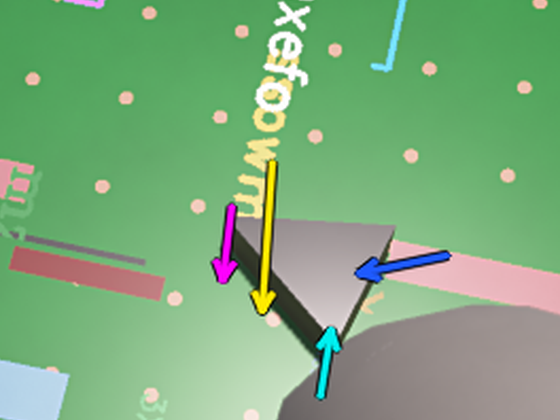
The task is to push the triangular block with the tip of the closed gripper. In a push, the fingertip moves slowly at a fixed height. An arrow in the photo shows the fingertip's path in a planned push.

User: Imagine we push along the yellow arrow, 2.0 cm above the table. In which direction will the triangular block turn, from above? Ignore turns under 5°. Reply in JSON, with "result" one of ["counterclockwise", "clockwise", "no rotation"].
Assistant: {"result": "counterclockwise"}
